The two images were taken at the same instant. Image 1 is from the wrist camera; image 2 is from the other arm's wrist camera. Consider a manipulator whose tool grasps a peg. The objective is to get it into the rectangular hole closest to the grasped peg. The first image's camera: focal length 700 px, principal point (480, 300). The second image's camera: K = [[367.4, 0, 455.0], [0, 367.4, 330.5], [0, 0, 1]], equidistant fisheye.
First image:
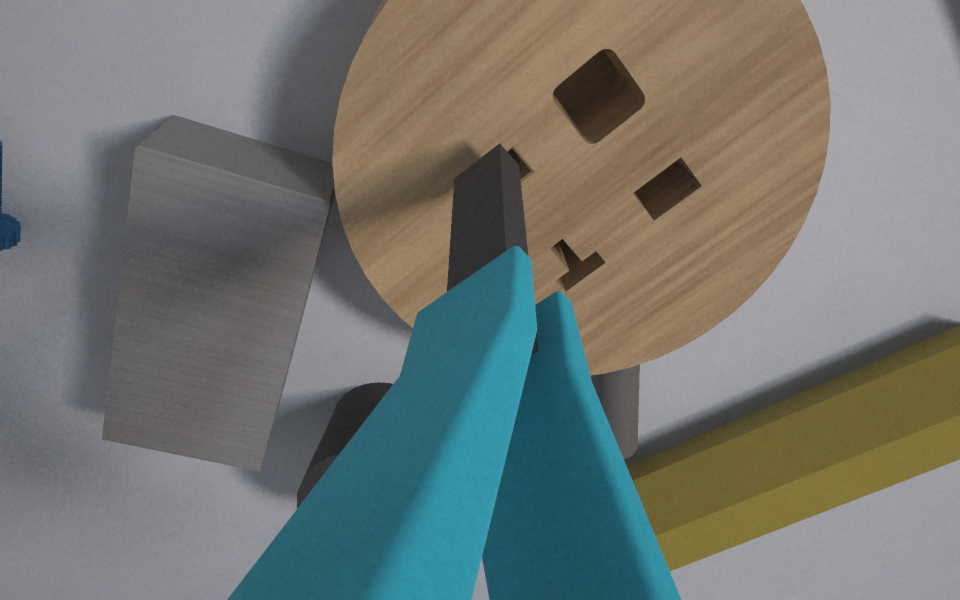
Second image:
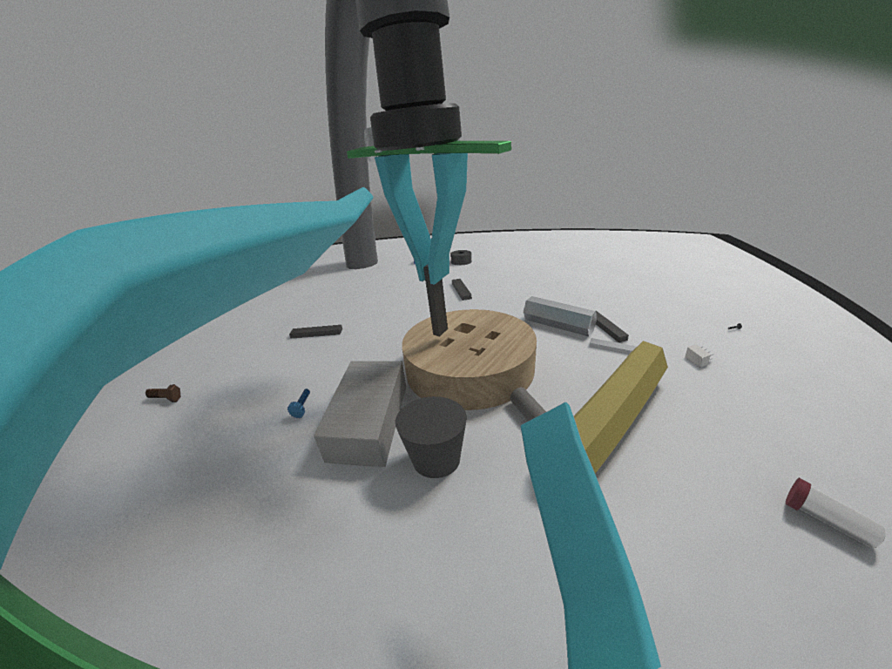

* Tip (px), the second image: (440, 332)
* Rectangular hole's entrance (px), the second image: (446, 342)
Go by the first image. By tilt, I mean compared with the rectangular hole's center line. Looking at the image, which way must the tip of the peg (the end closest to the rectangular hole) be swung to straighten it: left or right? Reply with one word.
left
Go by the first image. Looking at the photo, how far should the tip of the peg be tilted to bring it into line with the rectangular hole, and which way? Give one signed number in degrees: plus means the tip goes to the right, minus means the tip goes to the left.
-5°
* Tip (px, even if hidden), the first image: (486, 170)
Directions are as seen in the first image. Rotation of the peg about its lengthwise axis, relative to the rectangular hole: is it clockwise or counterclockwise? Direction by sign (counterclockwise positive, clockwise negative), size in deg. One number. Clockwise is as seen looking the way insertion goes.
0
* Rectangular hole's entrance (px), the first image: (499, 178)
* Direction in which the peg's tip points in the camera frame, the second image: [0.08, 0.82, 0.57]
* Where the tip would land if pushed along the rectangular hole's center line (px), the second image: (441, 340)
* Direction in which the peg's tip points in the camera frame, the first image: [0.00, -0.59, 0.81]
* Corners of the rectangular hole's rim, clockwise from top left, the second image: (438, 344), (447, 337), (454, 339), (445, 346)
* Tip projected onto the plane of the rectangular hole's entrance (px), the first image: (484, 159)
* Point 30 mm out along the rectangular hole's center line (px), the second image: (444, 309)
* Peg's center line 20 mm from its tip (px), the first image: (487, 216)
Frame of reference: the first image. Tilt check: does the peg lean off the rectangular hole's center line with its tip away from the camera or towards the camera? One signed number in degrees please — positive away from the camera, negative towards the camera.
-5
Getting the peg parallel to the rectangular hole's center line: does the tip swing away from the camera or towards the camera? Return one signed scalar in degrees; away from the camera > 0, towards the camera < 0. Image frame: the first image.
5
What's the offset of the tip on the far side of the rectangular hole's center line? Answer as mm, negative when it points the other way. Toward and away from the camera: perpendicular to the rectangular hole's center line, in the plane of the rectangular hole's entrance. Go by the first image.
-5.3
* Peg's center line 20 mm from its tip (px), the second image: (438, 312)
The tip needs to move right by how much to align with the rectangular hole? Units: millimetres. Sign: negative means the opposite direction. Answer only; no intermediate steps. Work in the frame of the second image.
4.4
